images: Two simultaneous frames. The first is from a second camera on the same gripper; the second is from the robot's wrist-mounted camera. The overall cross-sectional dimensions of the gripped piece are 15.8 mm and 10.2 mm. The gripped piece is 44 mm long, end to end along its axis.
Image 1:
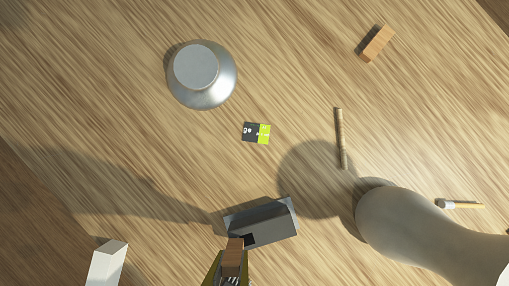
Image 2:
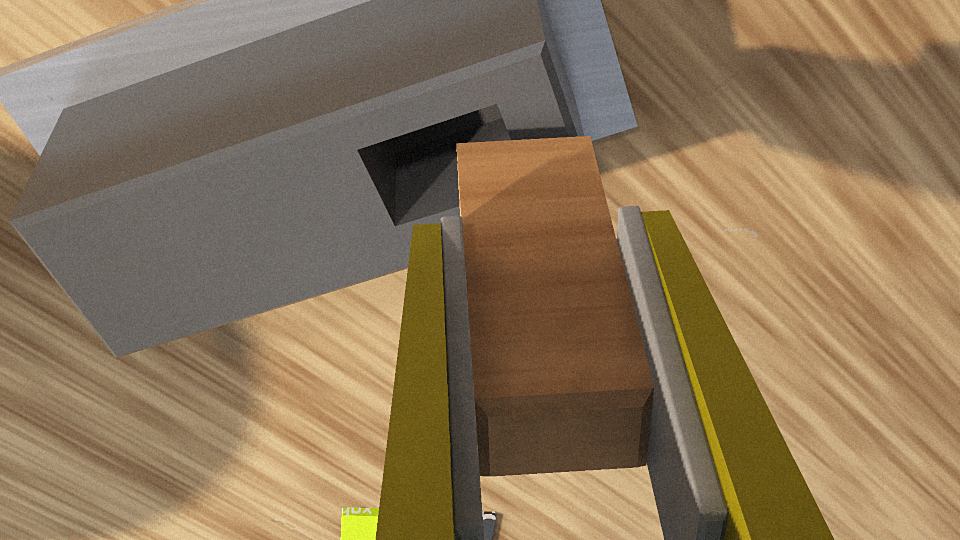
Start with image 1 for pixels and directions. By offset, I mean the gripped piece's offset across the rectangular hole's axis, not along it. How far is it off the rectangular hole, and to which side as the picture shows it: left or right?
9.3 mm to the left
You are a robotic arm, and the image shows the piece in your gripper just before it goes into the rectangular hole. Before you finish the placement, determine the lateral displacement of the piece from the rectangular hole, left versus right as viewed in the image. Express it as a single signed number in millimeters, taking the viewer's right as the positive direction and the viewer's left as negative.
-9.3 mm
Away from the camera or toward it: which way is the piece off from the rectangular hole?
away
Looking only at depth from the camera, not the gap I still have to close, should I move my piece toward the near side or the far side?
Toward the near side.
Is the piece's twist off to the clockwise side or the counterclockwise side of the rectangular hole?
clockwise
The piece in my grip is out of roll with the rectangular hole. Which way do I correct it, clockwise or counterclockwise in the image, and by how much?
Counterclockwise, by 17°.
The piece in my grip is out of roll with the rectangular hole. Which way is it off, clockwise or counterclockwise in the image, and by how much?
Clockwise, by 17°.
